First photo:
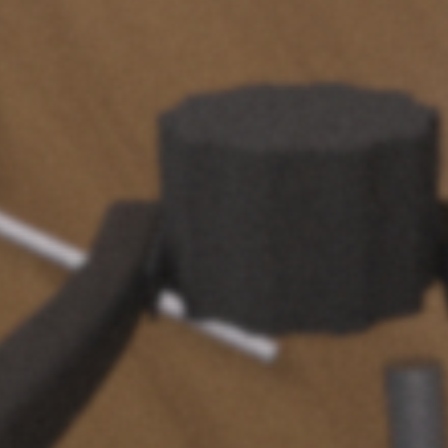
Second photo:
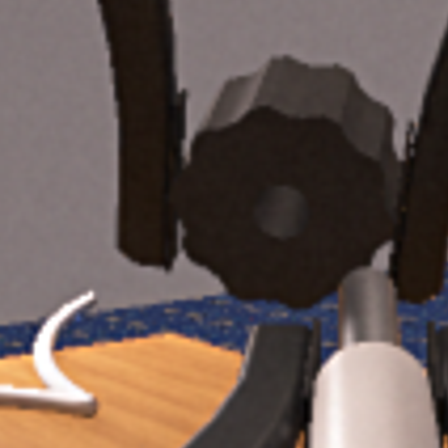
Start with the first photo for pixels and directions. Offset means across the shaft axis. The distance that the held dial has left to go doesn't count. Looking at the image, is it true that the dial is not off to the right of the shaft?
Yes
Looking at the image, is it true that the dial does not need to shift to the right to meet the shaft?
No
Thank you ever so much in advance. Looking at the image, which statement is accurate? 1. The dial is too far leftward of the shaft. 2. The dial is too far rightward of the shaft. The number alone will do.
1
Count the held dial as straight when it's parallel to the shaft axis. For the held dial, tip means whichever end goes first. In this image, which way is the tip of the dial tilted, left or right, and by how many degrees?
Left, 4 degrees
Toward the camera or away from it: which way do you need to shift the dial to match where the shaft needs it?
Away
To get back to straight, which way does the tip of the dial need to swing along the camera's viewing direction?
Toward the camera
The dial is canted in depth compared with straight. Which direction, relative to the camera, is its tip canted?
Away from the camera
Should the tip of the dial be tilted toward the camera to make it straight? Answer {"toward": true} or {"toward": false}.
{"toward": true}
